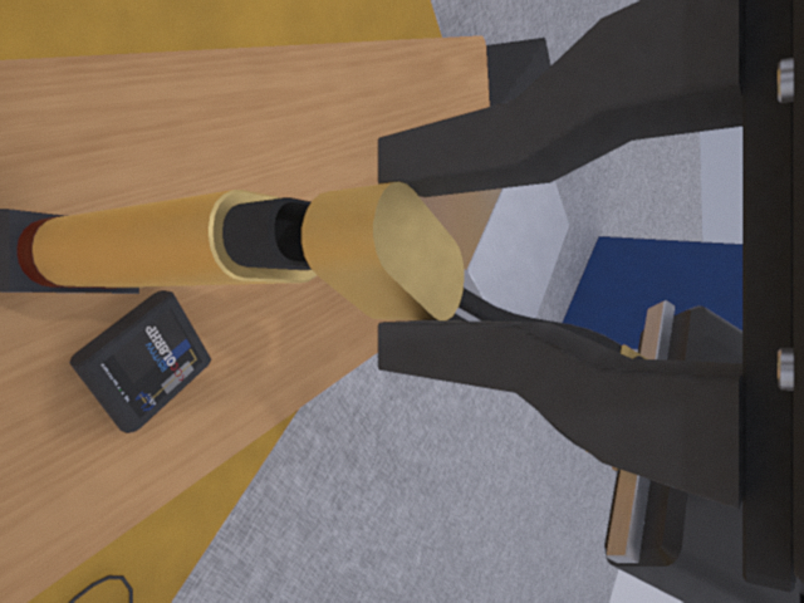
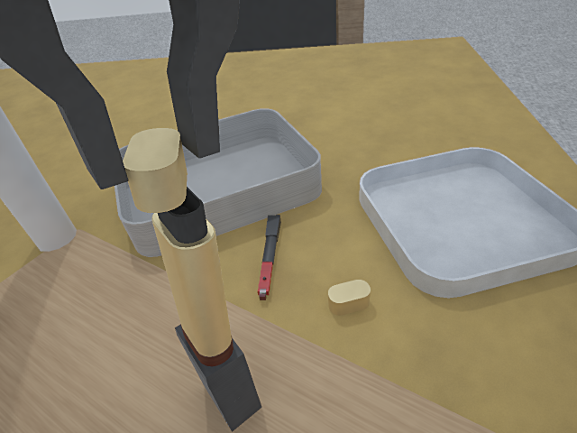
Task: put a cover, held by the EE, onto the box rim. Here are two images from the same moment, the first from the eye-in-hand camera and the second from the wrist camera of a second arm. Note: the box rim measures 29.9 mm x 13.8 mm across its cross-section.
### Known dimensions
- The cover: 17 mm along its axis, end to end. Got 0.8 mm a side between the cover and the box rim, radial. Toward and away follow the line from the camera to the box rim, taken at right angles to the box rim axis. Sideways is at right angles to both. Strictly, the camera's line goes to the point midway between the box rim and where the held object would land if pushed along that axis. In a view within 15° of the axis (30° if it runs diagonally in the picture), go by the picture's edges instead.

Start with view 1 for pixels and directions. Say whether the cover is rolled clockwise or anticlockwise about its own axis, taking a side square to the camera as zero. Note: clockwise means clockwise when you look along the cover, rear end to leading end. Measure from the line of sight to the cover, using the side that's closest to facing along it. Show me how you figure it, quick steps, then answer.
Across its leading end, its midline runs from [342, 296] to [367, 222]
Square to the camera, that would run from [357, 301] to [352, 215]
So it's rolled about 32° clockwise
Answer: Clockwise
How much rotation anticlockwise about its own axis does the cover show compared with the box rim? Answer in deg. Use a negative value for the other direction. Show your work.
Across its leading end, its midline runs from [342, 296] to [367, 222]
Matched to the box rim, that would run from [355, 301] to [355, 215]
So it's rolled about 27° clockwise
Answer: -27
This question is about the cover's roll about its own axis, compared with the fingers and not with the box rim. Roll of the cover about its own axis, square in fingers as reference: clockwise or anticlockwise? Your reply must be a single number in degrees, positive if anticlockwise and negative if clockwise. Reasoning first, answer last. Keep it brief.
Across its leading end, its midline runs from [342, 296] to [367, 222]
Square in the fingers, that would run from [355, 301] to [355, 215]
So it's rolled about 27° clockwise
Answer: -27
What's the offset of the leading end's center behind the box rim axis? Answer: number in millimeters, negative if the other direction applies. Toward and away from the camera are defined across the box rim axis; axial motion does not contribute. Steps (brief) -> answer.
View 1: leading end at [355, 258], box rim at [319, 235]
View 2: leading end at [162, 187], box rim at [176, 197]
Let g be the gap along the axis, d the offset away from view 1's camera, and s the offset downward in view 1
s ≈ 5.5 mm
In view 1 it looks 7.0 mm out along the axis: 0.75 g + 0.67 d - 0.02 s = 7.0
In view 2 it looks 4.7 mm out along the axis: 0.85 g - 0.49 d - 0.22 s = 4.7
Solving: g = 7.9 mm, d = 1.7 mm
Answer: +1.7
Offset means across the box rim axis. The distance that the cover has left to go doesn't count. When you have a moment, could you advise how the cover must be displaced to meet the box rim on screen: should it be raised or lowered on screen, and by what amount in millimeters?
Raised, 5.5 mm
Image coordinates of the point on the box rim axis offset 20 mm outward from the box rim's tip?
[395, 228]
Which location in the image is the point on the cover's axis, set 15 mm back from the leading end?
[415, 255]
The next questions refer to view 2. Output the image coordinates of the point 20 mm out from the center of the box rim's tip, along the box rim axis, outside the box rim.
[167, 153]
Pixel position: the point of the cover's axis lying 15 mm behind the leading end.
[154, 152]
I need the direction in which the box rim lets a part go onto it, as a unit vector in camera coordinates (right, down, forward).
[0.00, 0.80, 0.60]
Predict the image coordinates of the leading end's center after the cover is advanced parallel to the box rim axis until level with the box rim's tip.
[166, 204]
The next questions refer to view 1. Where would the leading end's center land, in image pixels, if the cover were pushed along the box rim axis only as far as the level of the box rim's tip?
[326, 260]
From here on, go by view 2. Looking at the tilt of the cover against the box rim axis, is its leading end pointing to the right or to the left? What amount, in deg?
0°
